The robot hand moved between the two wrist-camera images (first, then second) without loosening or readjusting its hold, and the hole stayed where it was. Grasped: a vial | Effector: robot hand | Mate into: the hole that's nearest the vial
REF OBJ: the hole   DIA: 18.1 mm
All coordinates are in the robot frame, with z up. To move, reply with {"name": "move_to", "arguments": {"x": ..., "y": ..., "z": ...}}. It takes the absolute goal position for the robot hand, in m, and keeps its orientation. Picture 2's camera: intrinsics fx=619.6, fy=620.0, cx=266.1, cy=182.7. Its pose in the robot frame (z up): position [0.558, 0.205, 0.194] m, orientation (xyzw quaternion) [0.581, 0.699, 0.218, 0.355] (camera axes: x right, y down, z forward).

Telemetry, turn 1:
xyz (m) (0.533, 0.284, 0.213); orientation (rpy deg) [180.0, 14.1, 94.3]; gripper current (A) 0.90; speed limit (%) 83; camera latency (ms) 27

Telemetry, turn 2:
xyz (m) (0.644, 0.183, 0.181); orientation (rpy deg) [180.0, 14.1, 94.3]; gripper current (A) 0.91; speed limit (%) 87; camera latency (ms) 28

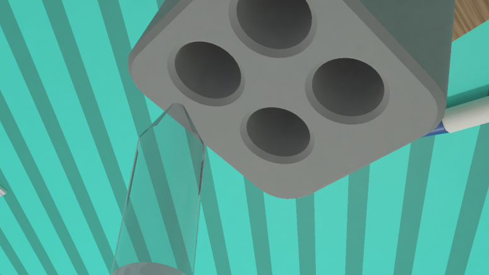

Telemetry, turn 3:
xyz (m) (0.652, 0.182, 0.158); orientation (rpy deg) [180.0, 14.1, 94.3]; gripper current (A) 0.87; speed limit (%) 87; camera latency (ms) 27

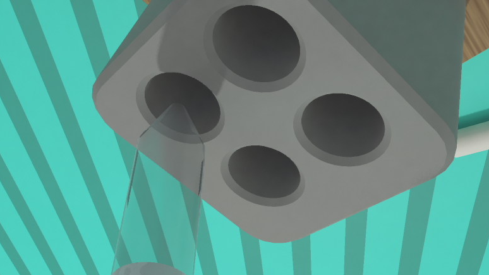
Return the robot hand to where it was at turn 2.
{"name": "move_to", "arguments": {"x": 0.644, "y": 0.183, "z": 0.181}}
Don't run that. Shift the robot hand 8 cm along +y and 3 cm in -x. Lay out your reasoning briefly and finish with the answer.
Now at (0.652, 0.182, 0.158)
Move by (-0.030, 0.080, 0.000)
x: 0.652 - 0.030 = 0.622
y: 0.182 + 0.080 = 0.262
z: 0.158 + 0.000 = 0.158
So: {"name": "move_to", "arguments": {"x": 0.622, "y": 0.262, "z": 0.158}}
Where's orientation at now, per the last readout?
[180.0, 14.1, 94.3]
